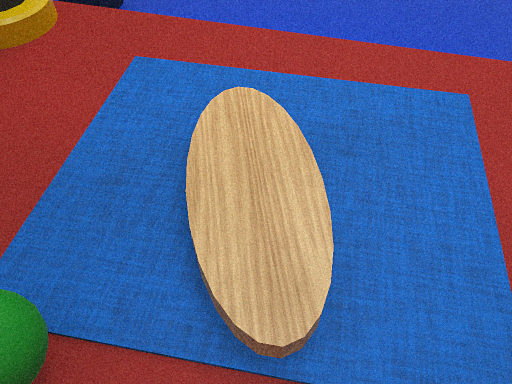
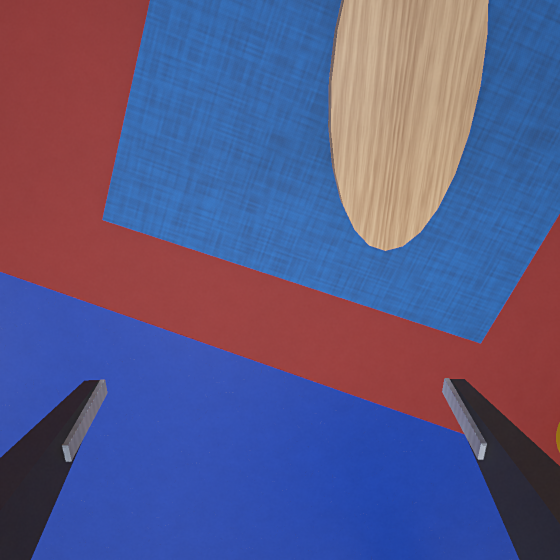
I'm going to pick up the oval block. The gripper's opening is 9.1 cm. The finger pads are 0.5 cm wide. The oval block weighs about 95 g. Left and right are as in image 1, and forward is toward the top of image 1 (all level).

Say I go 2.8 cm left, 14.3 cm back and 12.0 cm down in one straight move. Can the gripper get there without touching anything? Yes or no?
Yes
